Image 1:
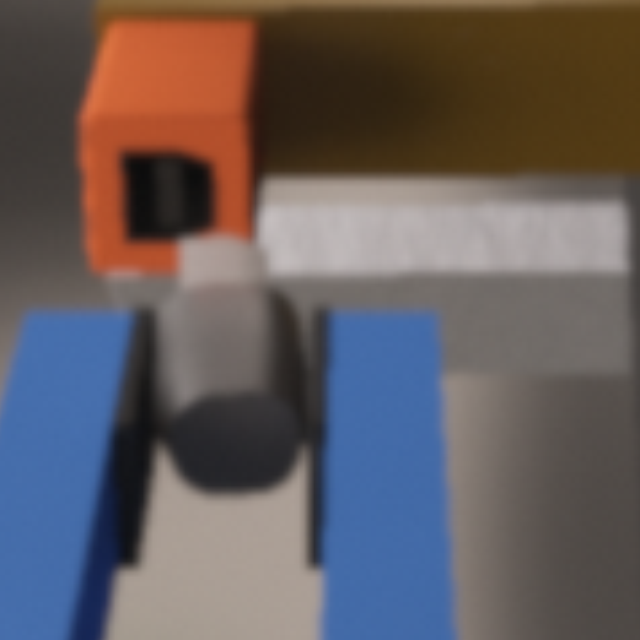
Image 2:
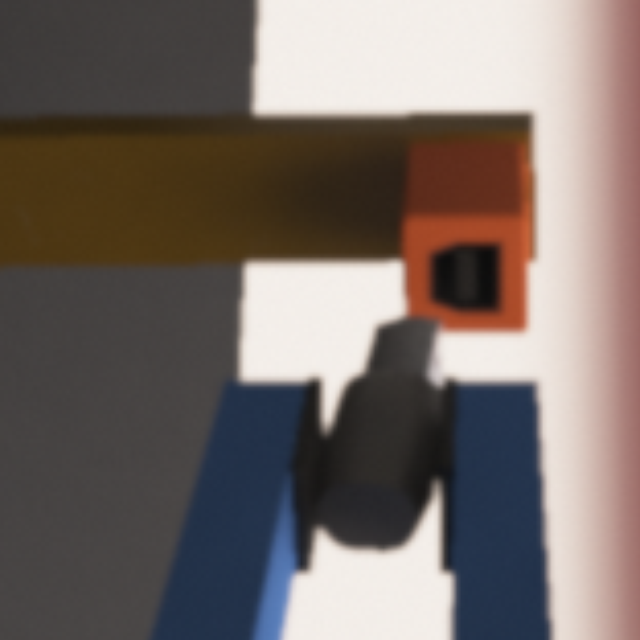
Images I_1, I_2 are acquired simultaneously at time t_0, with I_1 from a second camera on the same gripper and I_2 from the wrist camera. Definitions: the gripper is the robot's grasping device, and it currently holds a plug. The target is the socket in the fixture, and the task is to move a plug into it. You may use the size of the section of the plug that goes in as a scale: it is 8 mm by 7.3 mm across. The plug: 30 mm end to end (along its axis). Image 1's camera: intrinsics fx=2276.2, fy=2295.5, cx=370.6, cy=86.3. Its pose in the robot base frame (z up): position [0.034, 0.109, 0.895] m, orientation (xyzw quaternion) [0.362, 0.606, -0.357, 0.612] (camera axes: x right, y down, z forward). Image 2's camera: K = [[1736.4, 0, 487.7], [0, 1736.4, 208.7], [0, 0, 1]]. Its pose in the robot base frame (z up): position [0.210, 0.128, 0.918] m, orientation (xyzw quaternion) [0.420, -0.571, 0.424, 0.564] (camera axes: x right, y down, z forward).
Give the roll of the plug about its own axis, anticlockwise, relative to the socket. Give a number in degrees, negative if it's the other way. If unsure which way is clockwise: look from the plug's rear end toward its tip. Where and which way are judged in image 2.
-1

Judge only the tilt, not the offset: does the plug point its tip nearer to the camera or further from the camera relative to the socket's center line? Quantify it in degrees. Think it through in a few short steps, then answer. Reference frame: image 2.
Tip at (409, 345)
30 mm back along its center line: (368, 515)
If it were straight, that would be at (395, 496)
The difference has a component of 22.2 px further from the camera
At about 8.96 px/mm, that's 22.2 / 8.96 = 2.5 mm
Its rear end leans asin(2.5 / 30) = 5° that way, so its tip points nearer to the camera
Answer: 5° nearer

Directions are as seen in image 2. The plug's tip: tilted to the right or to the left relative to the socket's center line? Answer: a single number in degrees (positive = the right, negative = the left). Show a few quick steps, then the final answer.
Tip at (409, 345)
30 mm back along its center line: (368, 515)
If it were straight, that would be at (395, 496)
The difference has a component of 26.7 px to the left
At about 10.58 px/mm, that's 26.7 / 10.58 = 2.5 mm
Its rear end leans asin(2.5 / 30) = 5° that way, so its tip points to the right
Answer: 5

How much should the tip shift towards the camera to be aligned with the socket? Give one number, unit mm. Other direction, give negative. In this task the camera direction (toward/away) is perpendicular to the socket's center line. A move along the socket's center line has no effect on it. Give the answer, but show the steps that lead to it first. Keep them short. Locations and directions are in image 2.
Image 2: tip at (409, 345), socket at (465, 277)
Image 1: tip at (224, 280), socket at (169, 196)
Let g be the gap along the axis, d the offset away from image 2's camera, and s the offset to the right in image 2
s ≈ -6.0 mm
In image 2 it looks 7.7 mm out along the axis: 0.44 g + 0.9 d + 0.03 s = 7.7
In image 1 it looks 6.0 mm out along the axis: 0.43 g - 0.89 d + 0.13 s = 6.0
Solving: g = 16.8 mm, d = 0.5 mm
Answer: 0.5
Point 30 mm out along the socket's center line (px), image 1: (137, 356)
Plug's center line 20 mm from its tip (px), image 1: (231, 381)
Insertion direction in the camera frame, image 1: [0.00, -0.38, 0.93]
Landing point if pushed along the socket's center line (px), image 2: (415, 278)
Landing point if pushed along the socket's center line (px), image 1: (235, 194)

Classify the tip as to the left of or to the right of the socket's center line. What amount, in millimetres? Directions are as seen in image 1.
5.9 mm right

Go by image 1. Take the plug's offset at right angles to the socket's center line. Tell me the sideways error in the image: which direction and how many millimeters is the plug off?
Right, 5.9 mm

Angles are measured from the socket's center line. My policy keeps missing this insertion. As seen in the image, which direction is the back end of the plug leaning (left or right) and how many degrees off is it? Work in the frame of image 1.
Right, 4 degrees

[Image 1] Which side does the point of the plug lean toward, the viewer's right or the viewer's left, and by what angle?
The viewer's left, 4°
